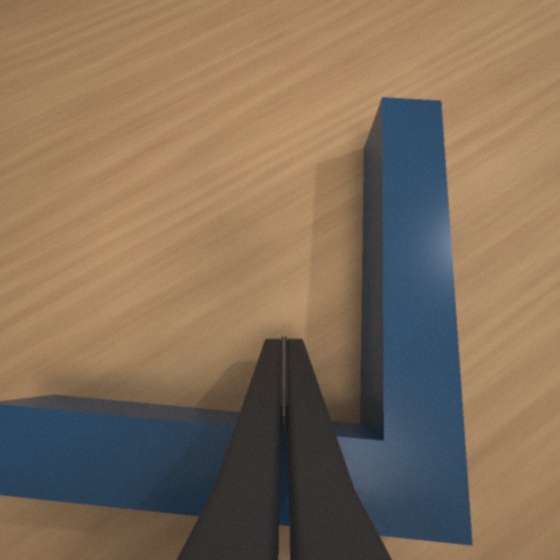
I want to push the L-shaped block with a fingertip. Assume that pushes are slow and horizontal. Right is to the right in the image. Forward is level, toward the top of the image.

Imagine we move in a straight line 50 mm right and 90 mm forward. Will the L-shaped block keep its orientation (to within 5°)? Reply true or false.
false
